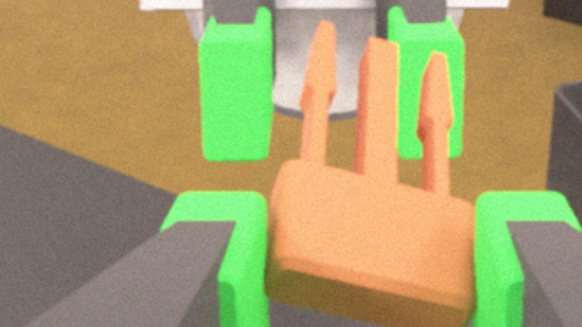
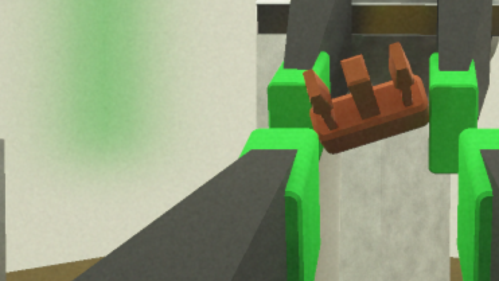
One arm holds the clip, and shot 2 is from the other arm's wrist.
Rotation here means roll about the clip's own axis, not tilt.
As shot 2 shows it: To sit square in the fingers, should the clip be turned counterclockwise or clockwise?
clockwise

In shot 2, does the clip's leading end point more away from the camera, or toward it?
toward

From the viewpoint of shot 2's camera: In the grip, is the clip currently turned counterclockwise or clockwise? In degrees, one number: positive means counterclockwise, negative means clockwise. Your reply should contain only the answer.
18.1

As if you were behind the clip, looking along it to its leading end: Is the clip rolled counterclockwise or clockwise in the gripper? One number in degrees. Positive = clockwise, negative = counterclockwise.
18.1

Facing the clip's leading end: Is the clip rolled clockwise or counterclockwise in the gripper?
counterclockwise
